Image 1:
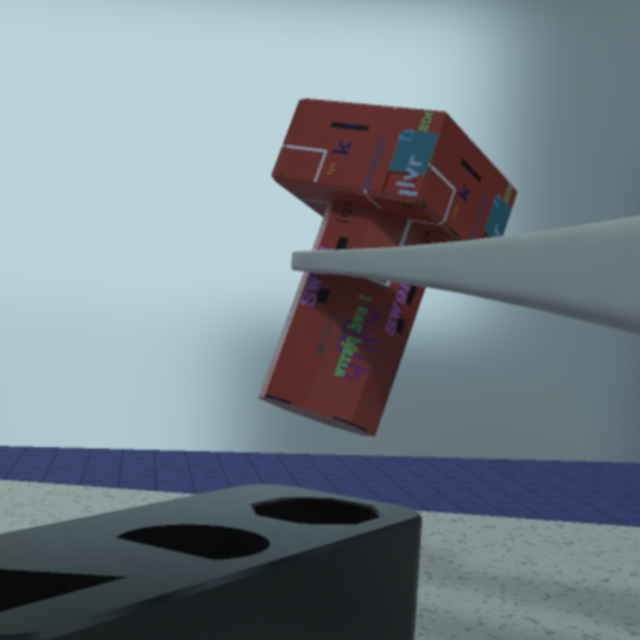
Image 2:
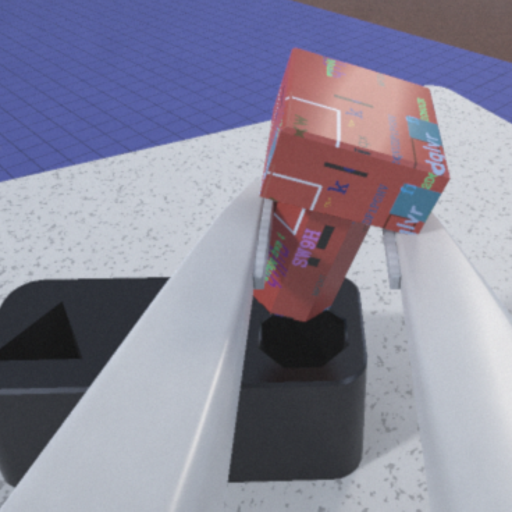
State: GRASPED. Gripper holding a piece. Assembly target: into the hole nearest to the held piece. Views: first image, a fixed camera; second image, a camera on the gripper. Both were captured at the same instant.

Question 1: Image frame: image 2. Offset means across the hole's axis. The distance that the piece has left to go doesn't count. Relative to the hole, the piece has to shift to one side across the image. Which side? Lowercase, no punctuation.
right
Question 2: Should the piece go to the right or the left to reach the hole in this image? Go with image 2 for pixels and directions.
The right
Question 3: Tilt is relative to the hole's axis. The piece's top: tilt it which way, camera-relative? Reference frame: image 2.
Away from the camera.
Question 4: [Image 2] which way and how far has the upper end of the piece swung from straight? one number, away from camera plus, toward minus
-8°
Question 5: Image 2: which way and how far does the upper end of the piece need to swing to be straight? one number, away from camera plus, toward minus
+8°
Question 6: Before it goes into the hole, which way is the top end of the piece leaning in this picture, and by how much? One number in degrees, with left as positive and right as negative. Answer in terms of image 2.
-17°
